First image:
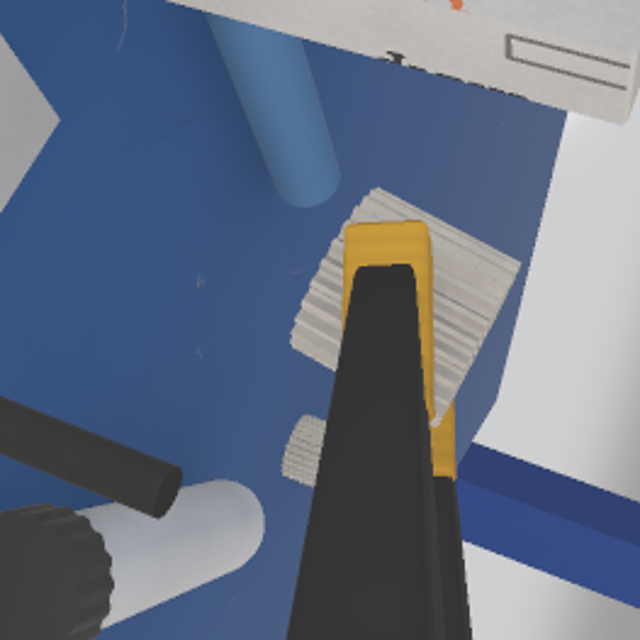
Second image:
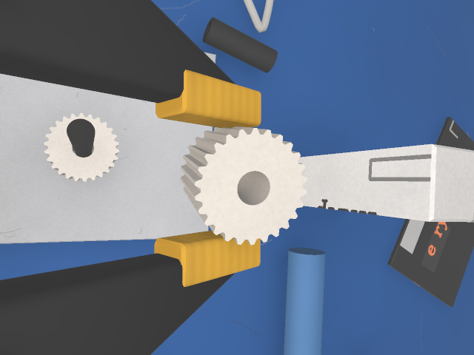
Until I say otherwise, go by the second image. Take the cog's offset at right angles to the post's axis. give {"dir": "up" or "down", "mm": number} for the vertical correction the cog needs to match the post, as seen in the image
{"dir": "up", "mm": 8}
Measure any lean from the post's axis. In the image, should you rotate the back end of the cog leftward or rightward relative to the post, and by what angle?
Rightward, 7°
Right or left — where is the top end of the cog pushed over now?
It is pushed over to the left.
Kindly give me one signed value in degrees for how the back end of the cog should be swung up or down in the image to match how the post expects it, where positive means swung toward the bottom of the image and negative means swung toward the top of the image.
-10°
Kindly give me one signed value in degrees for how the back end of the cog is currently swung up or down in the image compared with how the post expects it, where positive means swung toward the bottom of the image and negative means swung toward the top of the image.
+10°
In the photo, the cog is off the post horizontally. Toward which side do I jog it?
The left side
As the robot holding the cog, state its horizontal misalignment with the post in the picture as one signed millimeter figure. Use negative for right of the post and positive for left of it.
-29 mm
